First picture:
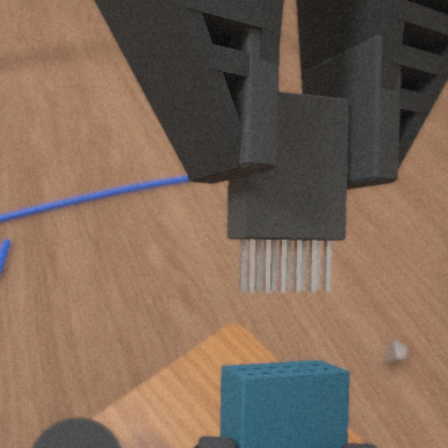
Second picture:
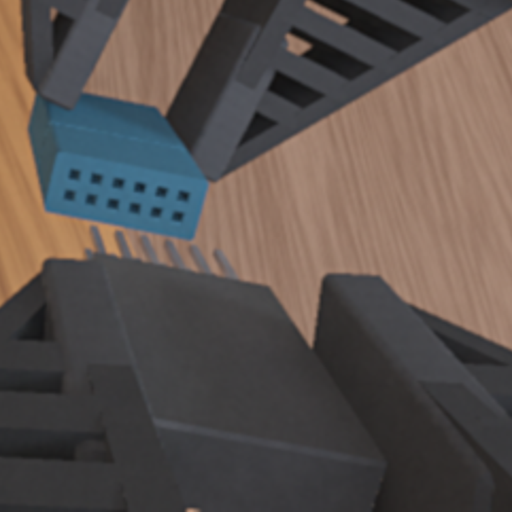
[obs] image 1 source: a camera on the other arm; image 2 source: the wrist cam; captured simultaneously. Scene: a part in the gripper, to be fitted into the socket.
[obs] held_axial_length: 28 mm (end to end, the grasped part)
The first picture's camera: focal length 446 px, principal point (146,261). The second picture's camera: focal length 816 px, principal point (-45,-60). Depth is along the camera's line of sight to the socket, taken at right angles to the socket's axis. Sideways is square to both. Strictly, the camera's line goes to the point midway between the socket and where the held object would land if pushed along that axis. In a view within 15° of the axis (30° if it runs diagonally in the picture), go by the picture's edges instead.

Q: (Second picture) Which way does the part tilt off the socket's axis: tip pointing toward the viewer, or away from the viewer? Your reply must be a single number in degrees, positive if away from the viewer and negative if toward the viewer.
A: 0
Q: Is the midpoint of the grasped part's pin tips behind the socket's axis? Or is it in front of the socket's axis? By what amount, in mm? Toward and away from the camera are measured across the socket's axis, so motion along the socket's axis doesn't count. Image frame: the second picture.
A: 0.2 mm behind
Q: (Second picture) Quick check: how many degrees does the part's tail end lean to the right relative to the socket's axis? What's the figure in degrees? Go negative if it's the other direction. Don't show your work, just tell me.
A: 0
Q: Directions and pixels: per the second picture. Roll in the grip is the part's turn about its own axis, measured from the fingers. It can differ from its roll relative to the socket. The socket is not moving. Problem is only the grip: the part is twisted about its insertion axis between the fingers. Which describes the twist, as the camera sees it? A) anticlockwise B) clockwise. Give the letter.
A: B
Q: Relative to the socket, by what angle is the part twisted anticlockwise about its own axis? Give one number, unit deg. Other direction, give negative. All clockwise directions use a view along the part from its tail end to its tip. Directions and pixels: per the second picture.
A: 0
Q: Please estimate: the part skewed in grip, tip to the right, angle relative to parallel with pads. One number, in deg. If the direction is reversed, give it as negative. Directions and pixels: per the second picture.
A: 0
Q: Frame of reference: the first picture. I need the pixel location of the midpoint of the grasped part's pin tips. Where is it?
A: (284,291)
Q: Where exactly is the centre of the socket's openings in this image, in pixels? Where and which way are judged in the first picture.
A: (284,368)
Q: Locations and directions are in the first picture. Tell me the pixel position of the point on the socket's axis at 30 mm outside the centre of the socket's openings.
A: (289,169)
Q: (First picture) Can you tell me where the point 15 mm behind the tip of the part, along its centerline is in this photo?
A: (286,191)
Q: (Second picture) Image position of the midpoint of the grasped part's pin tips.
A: (152,252)
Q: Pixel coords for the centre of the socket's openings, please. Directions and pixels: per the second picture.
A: (126,196)
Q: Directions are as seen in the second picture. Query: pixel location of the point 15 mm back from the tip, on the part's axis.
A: (196,349)
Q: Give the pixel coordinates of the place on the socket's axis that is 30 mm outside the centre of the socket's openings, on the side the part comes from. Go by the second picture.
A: (204,376)
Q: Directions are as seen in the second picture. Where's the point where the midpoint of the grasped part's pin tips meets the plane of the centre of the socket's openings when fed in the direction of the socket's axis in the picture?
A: (128,197)
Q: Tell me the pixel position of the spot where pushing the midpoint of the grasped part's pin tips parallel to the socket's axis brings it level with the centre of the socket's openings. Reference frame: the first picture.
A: (282,368)
